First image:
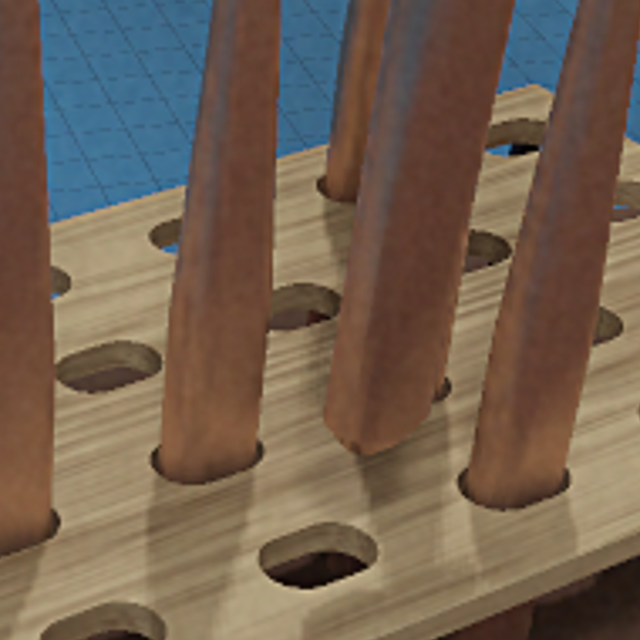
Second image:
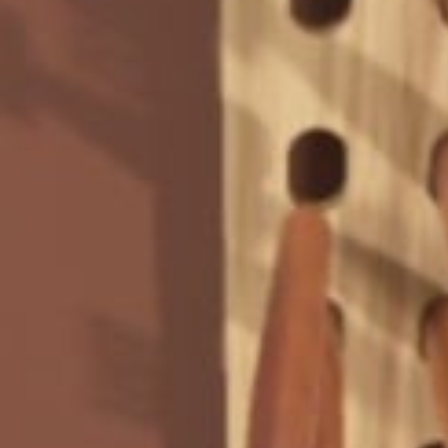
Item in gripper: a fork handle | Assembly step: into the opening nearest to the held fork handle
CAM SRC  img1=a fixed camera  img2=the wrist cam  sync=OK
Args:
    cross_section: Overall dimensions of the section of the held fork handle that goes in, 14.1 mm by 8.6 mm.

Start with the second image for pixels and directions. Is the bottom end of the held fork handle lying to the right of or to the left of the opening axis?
left

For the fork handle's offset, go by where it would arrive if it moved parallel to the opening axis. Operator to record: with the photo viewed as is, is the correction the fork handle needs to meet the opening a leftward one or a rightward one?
Rightward

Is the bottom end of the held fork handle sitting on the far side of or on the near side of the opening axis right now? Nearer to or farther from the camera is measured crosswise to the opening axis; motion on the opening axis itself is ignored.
far side

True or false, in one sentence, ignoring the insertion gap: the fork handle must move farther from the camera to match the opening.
False, it must not move farther from the camera.

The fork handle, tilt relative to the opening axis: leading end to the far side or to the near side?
far side

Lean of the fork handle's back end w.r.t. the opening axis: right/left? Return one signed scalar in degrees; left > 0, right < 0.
4

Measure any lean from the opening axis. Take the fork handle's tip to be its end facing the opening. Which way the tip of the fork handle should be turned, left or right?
It should be turned to the left.
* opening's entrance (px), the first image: (318, 555)
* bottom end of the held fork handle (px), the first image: (372, 437)
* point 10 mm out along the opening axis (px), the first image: (326, 492)
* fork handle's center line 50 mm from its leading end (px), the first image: (439, 75)
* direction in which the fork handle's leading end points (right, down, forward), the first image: [-0.02, 0.71, 0.71]
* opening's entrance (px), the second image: (317, 171)
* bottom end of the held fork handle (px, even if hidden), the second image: (306, 238)
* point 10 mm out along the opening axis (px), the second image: (319, 194)
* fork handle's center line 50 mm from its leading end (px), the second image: (286, 388)
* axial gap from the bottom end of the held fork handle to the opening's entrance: 18.5 mm
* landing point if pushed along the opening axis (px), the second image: (303, 192)
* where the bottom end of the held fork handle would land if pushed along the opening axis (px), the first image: (354, 555)
